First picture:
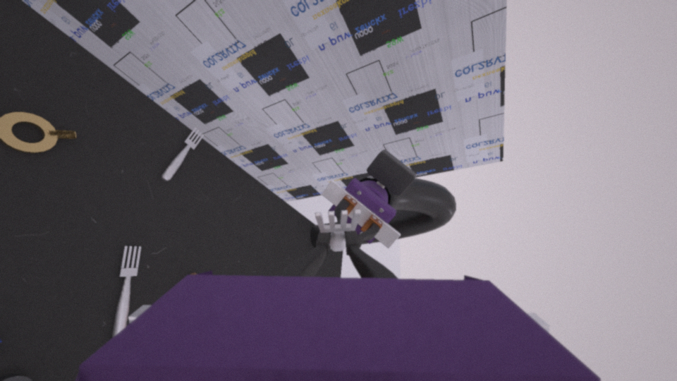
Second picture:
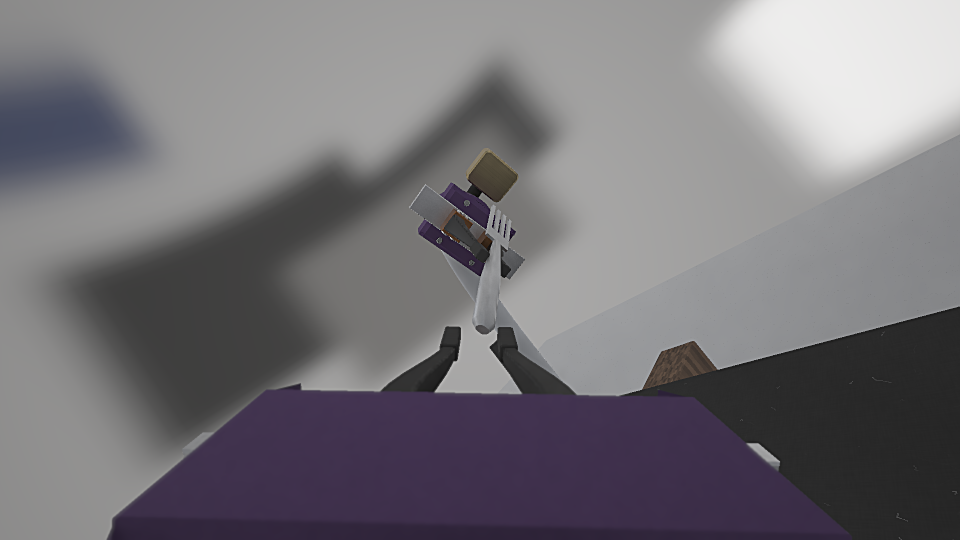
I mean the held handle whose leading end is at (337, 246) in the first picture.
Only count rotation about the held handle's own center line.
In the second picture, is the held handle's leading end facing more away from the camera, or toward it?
toward

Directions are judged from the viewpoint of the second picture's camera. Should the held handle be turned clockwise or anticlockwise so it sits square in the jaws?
anticlockwise
